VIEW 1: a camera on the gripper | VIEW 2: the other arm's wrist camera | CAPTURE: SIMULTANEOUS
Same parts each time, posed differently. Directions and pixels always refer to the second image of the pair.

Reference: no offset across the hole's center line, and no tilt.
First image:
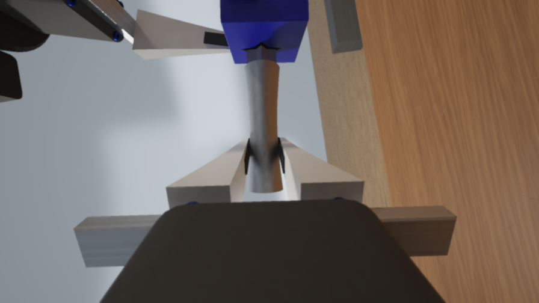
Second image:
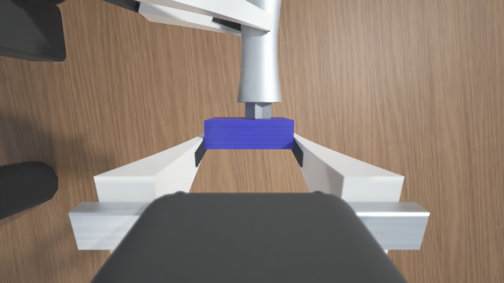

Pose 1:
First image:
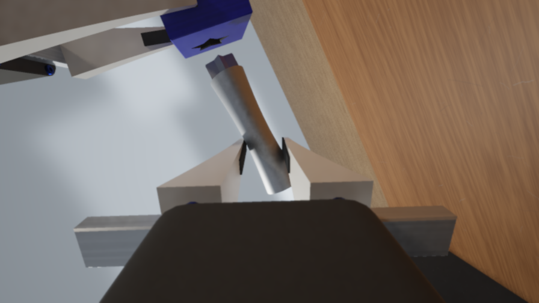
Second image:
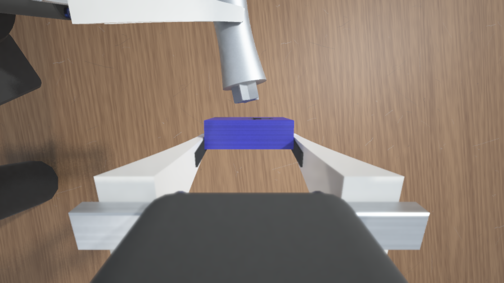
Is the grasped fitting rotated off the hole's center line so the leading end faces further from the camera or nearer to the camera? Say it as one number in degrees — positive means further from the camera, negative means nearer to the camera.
-5
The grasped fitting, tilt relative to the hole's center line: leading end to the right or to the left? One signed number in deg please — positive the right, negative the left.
12
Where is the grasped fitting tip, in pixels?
[247, 100]
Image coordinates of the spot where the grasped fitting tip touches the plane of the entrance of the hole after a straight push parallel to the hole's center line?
[248, 118]
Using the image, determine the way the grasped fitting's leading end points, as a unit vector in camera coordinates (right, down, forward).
[0.20, 0.98, 0.05]
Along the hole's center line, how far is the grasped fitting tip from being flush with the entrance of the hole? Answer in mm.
10.7 mm

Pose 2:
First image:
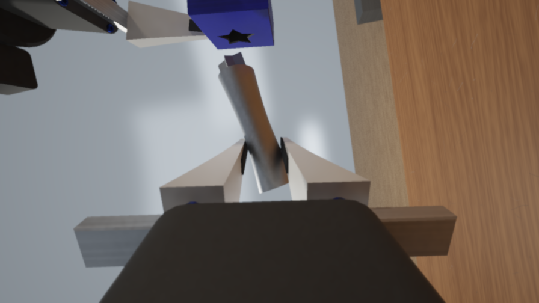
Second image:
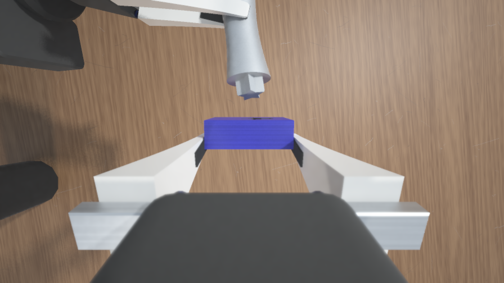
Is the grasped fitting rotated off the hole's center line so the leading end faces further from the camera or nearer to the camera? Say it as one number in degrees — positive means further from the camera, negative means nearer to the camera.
-19
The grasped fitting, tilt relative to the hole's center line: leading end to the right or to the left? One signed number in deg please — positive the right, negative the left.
8
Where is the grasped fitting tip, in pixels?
[251, 95]
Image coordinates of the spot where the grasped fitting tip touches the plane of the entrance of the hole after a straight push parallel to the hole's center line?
[251, 118]
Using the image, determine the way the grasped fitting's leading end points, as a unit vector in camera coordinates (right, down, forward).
[0.14, 0.97, -0.18]
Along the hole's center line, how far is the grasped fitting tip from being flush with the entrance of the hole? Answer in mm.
13.9 mm

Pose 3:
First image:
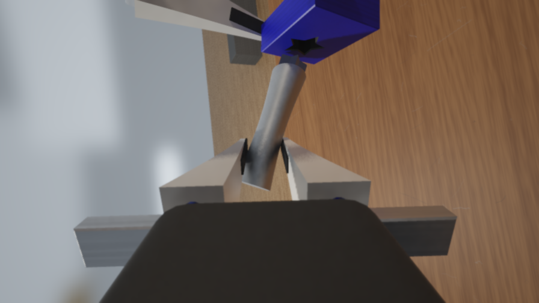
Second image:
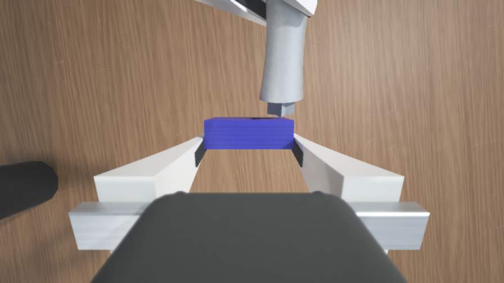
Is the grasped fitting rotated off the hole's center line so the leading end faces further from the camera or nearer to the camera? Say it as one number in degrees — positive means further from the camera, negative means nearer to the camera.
19
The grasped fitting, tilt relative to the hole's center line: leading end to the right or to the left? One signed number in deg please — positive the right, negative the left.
-2
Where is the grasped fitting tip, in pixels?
[280, 113]
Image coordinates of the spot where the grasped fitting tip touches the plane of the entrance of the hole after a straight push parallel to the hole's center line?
[279, 118]
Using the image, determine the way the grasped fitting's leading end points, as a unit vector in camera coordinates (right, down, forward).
[-0.01, 0.88, 0.47]
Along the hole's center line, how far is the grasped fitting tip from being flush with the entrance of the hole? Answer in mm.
3.3 mm
